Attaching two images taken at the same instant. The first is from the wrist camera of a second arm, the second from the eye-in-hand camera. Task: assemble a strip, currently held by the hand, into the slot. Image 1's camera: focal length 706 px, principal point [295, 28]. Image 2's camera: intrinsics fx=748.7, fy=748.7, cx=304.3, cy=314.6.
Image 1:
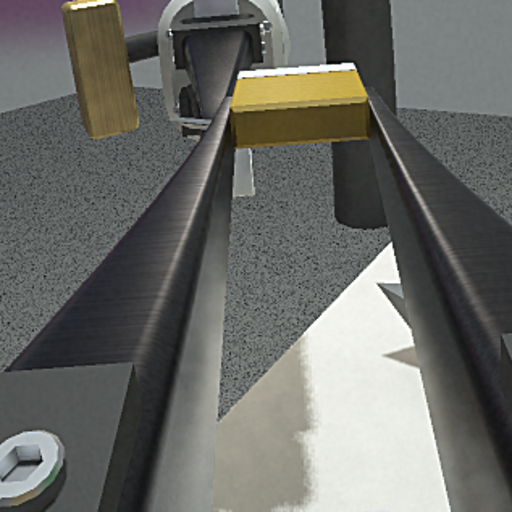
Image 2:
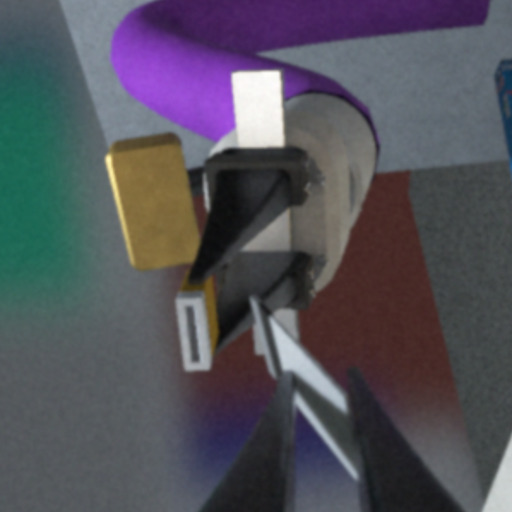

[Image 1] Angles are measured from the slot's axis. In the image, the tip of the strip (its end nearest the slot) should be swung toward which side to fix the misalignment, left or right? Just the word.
right
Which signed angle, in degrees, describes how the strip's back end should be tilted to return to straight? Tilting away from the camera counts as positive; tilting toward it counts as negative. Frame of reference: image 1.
-21°
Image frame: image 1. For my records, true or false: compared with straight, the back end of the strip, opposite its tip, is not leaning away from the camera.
False
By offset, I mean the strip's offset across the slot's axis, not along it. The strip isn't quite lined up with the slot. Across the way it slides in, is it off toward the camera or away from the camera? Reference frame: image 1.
away
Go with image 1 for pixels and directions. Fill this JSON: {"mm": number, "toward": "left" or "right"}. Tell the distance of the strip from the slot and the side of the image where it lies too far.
{"mm": 20.2, "toward": "left"}
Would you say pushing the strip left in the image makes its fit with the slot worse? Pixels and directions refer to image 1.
Yes
